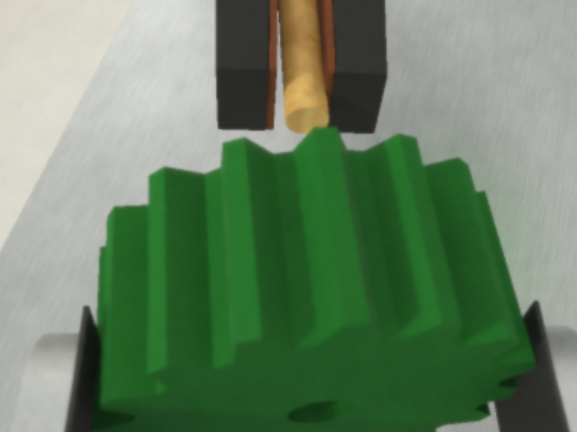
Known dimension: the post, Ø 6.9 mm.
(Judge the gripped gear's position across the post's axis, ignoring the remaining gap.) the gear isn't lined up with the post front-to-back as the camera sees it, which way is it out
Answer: forward, toward the camera
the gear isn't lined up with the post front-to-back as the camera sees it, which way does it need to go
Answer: back, away from the camera
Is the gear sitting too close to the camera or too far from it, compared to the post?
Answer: Too close
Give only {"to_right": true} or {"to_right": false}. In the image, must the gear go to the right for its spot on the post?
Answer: {"to_right": true}
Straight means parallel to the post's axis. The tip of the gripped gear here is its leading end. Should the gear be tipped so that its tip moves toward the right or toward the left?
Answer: Its tip should move toward the right.
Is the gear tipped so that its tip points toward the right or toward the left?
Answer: Its tip points toward the left.
